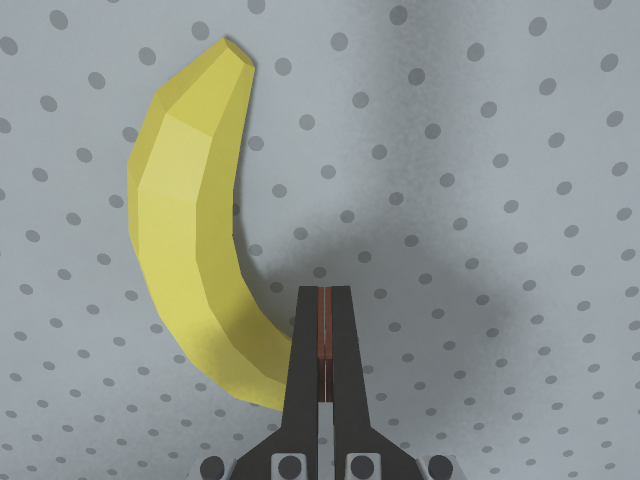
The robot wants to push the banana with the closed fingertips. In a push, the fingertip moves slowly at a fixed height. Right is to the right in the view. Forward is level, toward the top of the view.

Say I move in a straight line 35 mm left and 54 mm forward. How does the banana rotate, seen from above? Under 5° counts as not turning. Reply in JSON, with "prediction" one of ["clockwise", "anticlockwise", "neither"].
{"prediction": "anticlockwise"}
